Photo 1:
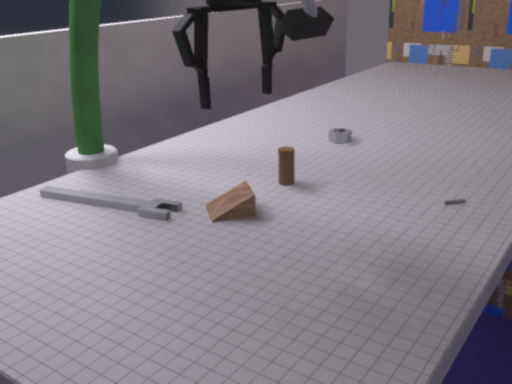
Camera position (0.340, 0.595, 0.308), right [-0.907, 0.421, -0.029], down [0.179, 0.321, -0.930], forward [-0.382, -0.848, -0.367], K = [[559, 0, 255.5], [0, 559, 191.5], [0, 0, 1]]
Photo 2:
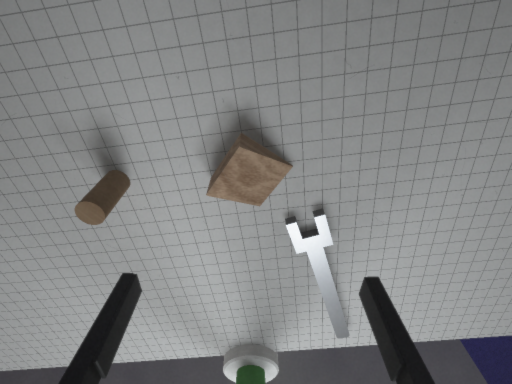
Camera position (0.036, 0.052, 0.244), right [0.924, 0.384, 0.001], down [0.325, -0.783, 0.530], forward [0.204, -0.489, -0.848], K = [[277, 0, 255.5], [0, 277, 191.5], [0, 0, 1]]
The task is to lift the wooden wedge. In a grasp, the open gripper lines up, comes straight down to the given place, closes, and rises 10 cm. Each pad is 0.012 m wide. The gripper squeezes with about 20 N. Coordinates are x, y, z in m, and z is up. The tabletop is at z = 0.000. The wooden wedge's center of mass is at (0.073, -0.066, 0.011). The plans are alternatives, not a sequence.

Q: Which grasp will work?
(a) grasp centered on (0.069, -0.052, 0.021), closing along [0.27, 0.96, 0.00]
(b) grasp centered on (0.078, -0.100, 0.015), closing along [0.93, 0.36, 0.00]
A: (a)
